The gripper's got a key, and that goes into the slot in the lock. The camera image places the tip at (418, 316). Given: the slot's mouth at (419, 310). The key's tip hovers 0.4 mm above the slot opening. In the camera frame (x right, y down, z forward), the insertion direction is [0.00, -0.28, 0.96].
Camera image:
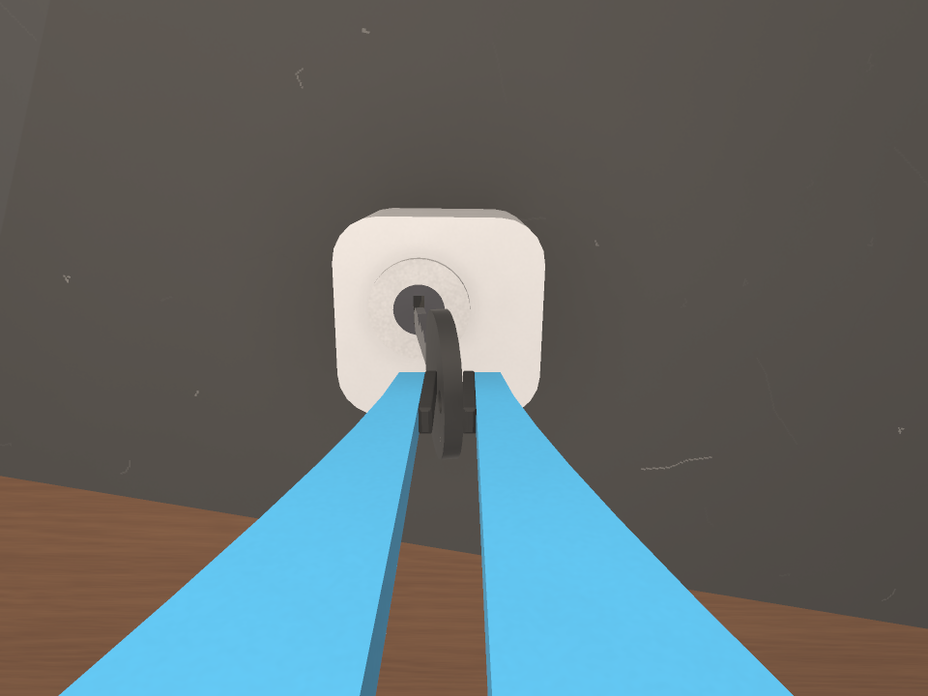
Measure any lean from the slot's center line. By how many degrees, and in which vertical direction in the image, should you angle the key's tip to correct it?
4° down
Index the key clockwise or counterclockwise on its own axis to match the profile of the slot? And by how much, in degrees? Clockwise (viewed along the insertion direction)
Clockwise, 1°
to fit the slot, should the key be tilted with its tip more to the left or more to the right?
right
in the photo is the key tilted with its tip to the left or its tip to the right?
left
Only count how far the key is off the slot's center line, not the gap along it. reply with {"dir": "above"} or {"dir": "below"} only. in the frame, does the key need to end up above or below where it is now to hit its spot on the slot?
{"dir": "above"}
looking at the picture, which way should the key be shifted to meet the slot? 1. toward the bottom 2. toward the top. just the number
2
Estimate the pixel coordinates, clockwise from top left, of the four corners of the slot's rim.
(413, 295), (424, 295), (424, 324), (413, 324)
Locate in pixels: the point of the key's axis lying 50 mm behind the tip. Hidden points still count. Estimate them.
(449, 402)
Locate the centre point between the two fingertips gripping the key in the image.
(450, 381)
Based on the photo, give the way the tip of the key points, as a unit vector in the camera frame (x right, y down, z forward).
[-0.17, -0.33, 0.93]
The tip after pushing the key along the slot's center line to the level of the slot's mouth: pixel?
(418, 315)
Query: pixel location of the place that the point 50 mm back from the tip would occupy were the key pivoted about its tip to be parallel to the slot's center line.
(396, 385)
